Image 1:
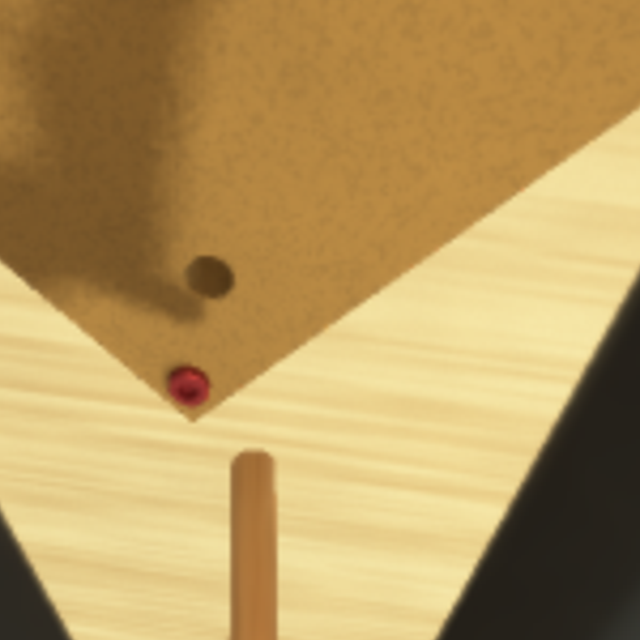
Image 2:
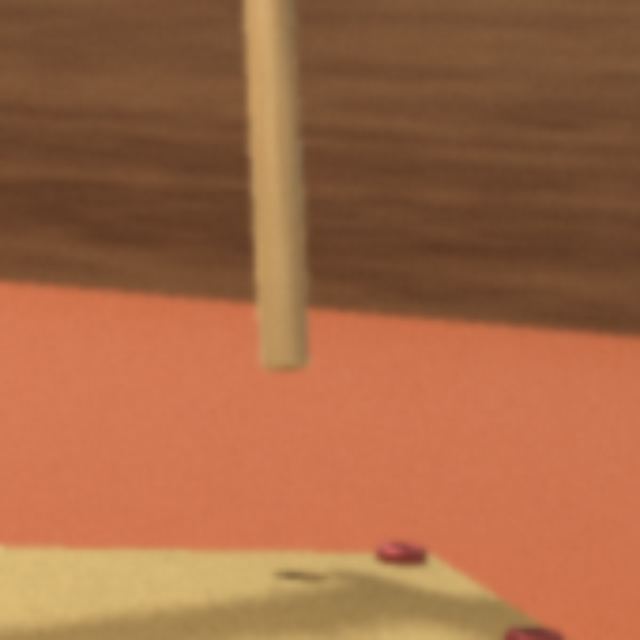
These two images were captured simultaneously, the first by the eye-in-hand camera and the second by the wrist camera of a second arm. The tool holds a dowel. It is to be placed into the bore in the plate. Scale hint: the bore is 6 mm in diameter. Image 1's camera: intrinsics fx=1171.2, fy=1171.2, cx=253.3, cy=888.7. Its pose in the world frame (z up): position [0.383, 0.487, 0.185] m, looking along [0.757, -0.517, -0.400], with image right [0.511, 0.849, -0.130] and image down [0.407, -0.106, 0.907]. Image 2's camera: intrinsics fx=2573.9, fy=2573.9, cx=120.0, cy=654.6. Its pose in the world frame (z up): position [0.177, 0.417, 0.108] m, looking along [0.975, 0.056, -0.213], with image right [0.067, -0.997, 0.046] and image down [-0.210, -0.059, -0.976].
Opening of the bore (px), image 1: [209, 278]
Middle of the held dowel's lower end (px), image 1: [253, 462]
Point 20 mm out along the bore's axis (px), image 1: [184, 395]
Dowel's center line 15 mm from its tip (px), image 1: [253, 560]
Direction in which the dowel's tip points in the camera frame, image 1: [0.00, -0.92, 0.39]
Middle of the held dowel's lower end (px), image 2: [285, 370]
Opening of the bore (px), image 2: [302, 575]
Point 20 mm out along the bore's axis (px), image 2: [313, 396]
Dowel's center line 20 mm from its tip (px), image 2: [277, 192]
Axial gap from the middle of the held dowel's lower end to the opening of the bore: 21.7 mm
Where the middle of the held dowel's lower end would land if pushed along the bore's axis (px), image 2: [274, 556]
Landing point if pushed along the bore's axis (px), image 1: [274, 337]
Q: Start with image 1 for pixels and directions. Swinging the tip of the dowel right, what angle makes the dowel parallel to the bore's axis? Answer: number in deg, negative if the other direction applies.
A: 8
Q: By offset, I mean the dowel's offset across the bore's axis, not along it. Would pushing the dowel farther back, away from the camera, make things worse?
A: Yes
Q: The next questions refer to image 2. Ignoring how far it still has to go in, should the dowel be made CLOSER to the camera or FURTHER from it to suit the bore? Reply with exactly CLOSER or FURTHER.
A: CLOSER
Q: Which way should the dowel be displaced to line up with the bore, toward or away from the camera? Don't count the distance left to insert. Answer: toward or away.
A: toward
